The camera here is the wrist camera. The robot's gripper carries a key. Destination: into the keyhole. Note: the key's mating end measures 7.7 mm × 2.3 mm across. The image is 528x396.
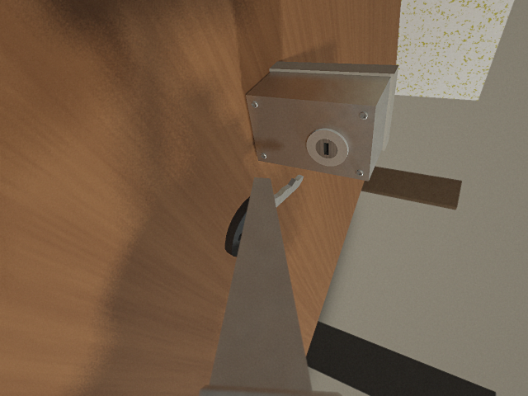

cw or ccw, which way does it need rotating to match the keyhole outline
ccw

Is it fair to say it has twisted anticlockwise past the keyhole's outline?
No

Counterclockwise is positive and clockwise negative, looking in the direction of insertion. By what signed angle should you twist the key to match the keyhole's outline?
+14°

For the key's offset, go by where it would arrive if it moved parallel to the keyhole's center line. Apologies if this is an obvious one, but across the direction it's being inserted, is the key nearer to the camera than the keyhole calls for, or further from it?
nearer

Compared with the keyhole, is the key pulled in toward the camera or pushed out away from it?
Pulled in

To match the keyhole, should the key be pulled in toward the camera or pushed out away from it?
Pushed out

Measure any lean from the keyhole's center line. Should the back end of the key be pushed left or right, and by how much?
Right, 9°

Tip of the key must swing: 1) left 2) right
1

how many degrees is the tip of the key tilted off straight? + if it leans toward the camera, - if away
-10°
